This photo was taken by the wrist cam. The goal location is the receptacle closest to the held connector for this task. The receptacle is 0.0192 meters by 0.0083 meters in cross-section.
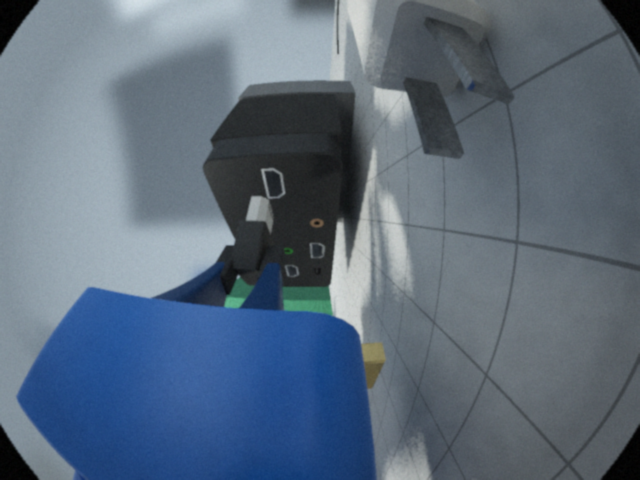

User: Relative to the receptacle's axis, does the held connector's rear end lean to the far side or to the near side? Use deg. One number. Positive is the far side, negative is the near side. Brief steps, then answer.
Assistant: If it were straight, the held connector would be seen about 49° from end-on
It's seen about 55° from end-on
Its rear end leans 55 - 49 = 6° to the far side, so its tip points to the near side
=> 6

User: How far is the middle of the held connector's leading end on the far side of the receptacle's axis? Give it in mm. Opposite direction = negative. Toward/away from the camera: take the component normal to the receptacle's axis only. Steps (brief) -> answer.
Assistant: Tip at [263, 208], receptacle at [274, 184]
Gap along the axis ≈ 16.2 mm
Pushed straight in, it lands at [268, 186]
Its miss has a component of 3.3 px to the far side
Scale that way ≈ 1.35 px/mm
Offset = 3.3 / 1.35 = 2.4 mm
=> 2.4
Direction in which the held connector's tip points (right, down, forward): [0.03, -0.88, 0.48]
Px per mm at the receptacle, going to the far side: 1.4
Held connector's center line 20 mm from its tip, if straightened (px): [257, 240]
